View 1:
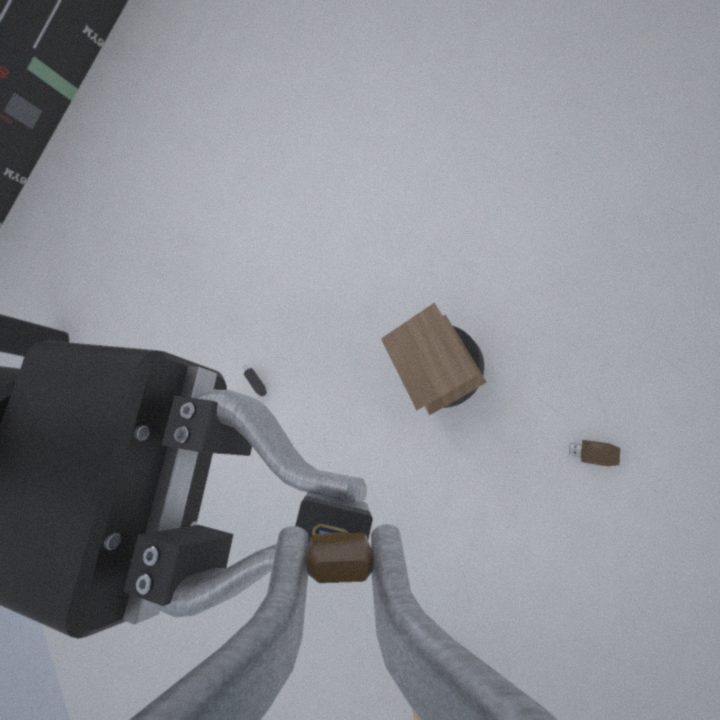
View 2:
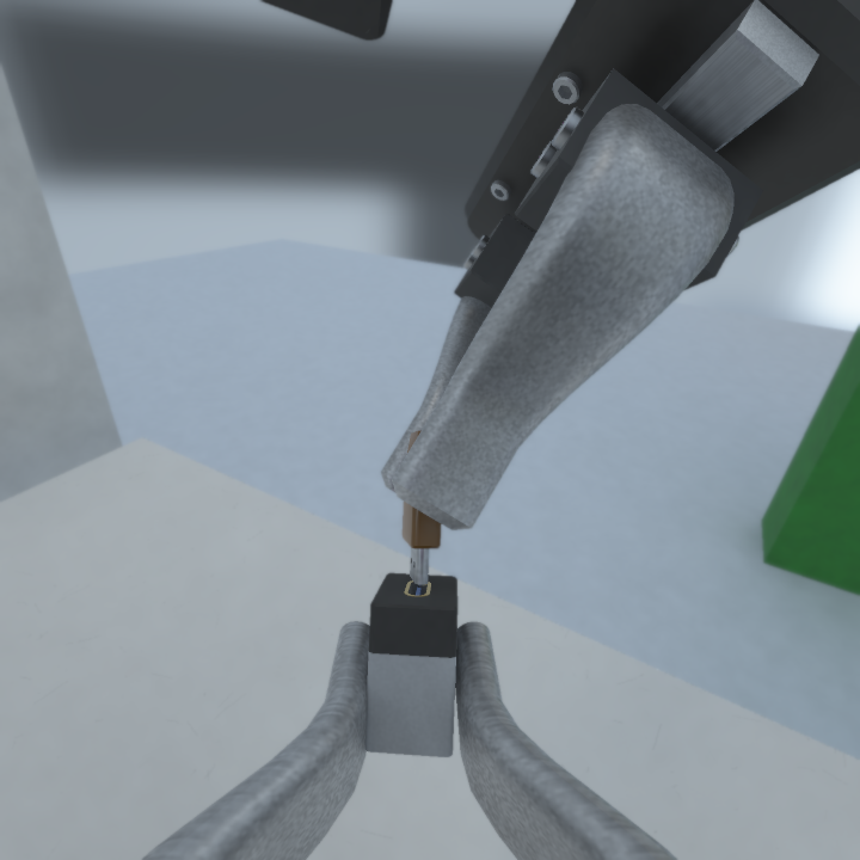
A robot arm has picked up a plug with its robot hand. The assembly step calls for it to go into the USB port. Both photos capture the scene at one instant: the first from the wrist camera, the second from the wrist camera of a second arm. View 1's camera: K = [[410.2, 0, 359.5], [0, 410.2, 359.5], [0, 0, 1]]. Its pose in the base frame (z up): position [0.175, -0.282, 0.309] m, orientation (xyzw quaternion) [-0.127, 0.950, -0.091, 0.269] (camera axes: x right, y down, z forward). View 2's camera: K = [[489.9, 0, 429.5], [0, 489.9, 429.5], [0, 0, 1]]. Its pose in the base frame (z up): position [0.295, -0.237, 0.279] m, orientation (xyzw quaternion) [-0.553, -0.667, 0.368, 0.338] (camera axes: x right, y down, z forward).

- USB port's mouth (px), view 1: (331, 535)
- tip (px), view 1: (337, 537)
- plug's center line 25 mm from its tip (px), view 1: (341, 567)
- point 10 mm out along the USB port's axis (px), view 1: (330, 544)
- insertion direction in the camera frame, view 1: [-0.04, 0.19, 0.98]
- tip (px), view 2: (418, 580)
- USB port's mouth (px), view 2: (418, 588)
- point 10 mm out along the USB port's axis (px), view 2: (420, 533)
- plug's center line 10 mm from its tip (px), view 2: (420, 526)
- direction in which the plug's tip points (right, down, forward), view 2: [-0.04, 1.00, -0.07]
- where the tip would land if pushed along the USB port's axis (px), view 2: (418, 585)
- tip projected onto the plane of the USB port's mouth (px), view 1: (337, 536)
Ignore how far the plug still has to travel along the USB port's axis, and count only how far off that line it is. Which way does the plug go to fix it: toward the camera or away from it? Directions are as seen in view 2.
Toward the camera, 1.8 mm.
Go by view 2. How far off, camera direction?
1.8 mm too far from the camera.
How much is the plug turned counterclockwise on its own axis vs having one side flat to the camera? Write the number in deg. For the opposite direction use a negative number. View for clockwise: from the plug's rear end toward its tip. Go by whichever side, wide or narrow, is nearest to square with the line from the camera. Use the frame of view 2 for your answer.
10
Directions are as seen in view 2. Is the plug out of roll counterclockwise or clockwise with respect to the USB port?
counterclockwise
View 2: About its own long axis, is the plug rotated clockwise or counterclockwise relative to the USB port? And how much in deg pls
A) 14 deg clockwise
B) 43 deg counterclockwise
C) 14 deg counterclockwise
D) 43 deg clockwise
C
